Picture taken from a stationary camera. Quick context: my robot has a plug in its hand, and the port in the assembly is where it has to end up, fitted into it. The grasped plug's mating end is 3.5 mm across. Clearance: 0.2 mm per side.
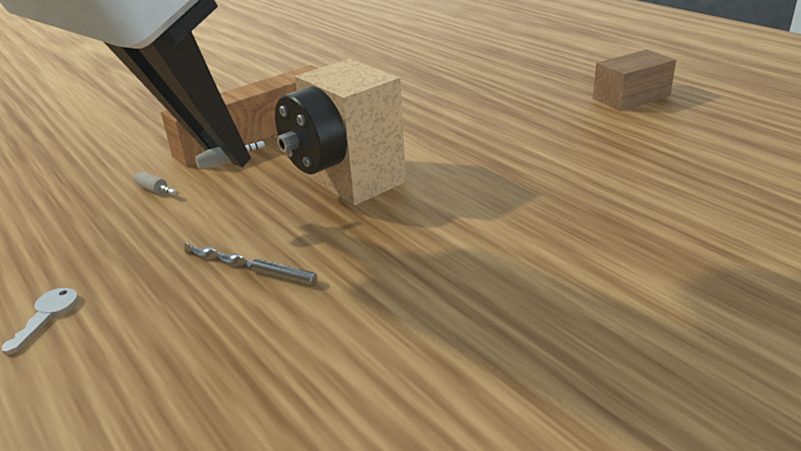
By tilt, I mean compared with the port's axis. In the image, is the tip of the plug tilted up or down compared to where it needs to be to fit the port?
down
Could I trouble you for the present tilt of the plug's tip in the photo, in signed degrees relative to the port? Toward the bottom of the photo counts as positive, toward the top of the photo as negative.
+5°
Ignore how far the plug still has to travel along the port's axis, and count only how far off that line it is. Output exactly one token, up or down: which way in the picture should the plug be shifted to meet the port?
down
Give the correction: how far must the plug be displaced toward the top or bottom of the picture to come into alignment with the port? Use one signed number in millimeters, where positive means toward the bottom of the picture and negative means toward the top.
+3.5 mm
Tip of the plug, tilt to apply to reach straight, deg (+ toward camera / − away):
-9°
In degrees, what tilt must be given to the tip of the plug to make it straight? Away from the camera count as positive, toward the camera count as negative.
+9°
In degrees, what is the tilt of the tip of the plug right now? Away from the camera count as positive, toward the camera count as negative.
-9°
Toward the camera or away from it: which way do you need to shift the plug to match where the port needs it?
Away
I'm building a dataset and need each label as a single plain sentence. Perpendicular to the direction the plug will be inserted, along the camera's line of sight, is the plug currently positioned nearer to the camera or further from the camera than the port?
It is positioned nearer to the camera.
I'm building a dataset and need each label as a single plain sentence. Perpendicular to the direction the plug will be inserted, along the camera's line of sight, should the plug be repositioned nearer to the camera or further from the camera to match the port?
It should be repositioned further from the camera.
